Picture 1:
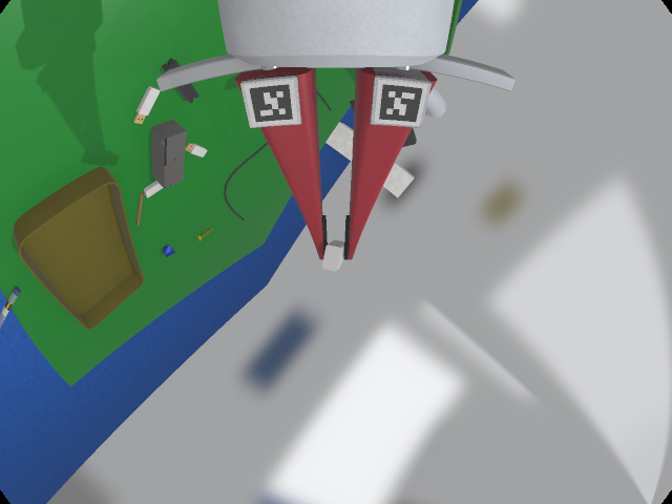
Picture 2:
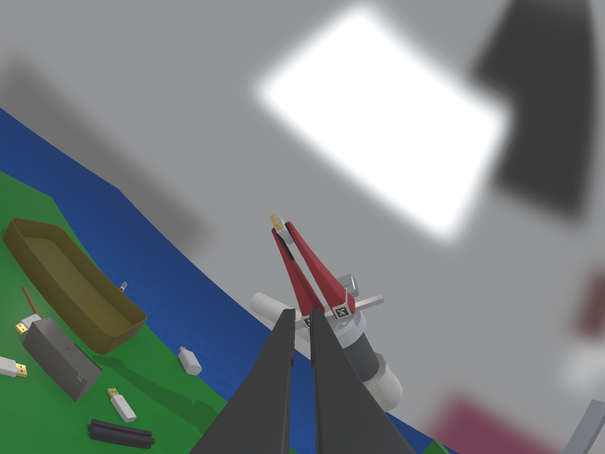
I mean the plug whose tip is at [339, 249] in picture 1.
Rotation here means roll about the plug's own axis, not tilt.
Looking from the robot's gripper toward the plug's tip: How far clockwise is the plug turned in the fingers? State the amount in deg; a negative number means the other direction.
11
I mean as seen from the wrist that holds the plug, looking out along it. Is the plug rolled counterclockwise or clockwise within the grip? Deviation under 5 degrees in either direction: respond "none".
clockwise
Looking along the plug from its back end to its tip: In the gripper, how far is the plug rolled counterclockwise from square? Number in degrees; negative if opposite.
-11
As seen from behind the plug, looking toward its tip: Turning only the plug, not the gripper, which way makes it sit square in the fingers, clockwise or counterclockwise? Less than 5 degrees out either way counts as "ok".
counterclockwise
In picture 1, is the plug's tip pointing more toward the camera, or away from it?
away
